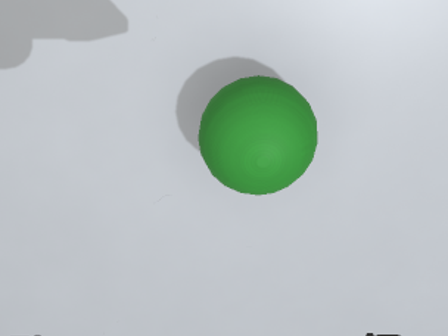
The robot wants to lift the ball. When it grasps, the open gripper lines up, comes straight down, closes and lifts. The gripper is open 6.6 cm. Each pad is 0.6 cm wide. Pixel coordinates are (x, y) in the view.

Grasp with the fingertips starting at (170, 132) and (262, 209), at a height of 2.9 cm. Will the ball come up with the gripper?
No.
